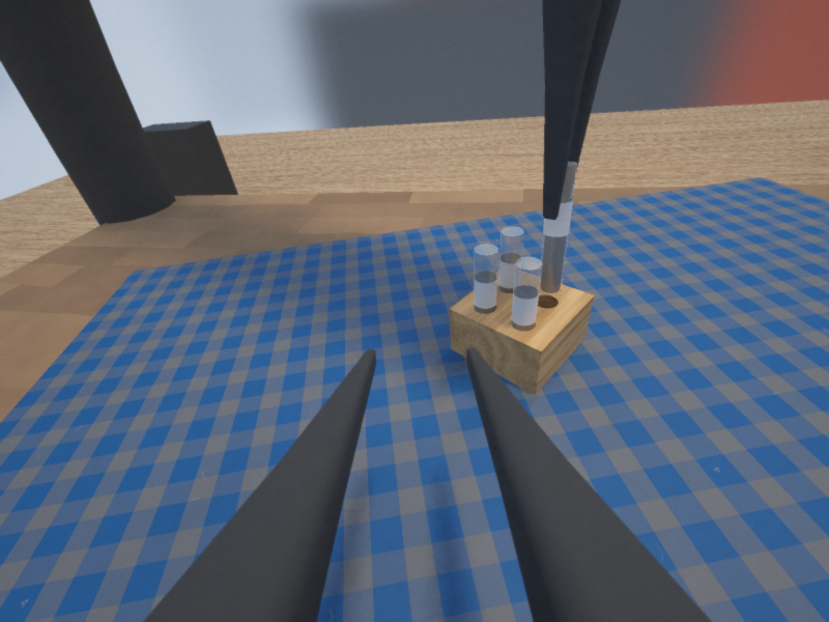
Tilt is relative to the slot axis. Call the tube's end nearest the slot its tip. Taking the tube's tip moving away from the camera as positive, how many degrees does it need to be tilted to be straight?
6°
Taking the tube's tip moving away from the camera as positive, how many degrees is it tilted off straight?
-6°
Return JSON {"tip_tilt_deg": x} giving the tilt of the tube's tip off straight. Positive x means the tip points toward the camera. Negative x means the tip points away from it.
{"tip_tilt_deg": 6}
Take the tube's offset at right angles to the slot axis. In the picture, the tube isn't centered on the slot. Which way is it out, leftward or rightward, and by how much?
Rightward, 0.9 mm
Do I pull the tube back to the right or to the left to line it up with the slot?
left
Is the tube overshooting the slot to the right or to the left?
right
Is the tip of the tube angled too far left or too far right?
Too far right
